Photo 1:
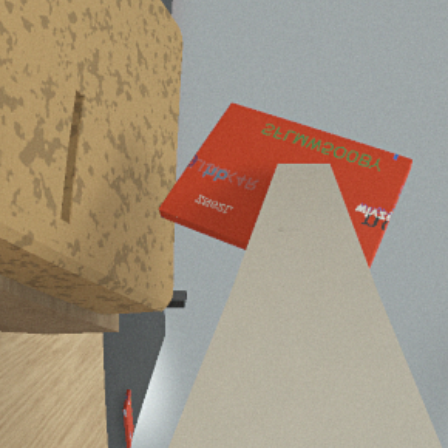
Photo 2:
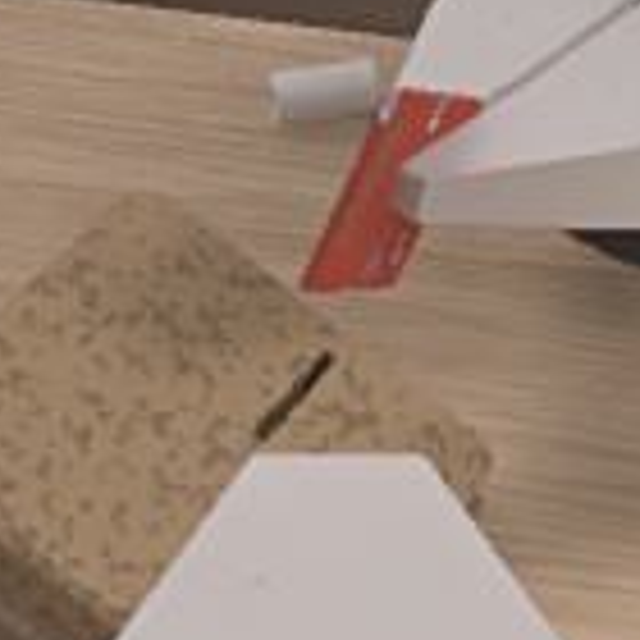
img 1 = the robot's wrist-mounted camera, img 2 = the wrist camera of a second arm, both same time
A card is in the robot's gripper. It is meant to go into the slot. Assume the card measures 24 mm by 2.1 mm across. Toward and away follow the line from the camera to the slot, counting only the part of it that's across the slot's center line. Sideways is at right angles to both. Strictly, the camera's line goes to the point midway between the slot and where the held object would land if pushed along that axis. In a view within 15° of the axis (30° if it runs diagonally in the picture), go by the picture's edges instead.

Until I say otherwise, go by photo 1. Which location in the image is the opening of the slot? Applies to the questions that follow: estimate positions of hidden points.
(72, 153)
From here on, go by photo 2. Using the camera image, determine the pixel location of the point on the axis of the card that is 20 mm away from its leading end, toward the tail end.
(403, 169)
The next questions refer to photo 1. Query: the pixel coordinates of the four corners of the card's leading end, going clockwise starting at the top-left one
(231, 102), (232, 110), (160, 216), (157, 208)
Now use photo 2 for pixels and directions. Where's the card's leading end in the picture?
(346, 287)
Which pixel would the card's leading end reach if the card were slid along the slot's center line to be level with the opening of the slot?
(297, 376)
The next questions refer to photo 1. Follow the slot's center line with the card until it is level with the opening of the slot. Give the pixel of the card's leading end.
(76, 175)
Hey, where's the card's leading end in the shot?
(197, 156)
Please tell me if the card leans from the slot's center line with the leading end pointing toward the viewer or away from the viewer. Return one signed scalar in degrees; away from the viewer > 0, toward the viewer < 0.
6
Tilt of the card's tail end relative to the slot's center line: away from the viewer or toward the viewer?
Toward
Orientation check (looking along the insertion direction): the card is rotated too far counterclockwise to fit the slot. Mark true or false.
False
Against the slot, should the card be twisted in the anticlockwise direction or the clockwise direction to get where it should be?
anticlockwise
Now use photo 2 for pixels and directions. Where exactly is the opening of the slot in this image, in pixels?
(295, 394)
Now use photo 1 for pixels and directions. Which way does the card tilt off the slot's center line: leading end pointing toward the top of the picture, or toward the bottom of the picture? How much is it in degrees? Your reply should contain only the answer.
Up, 26°
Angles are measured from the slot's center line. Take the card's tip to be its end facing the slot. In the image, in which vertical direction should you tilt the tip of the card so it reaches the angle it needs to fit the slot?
Down
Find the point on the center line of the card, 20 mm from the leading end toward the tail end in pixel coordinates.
(313, 196)
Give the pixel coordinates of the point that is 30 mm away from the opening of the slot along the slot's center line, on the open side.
(234, 125)
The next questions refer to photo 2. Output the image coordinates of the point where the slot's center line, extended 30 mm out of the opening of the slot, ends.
(361, 277)
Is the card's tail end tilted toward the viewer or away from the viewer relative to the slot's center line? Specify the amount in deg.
Away, 26°
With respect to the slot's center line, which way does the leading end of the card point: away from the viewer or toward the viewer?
Toward
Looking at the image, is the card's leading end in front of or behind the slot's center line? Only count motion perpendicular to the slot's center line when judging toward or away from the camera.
Behind
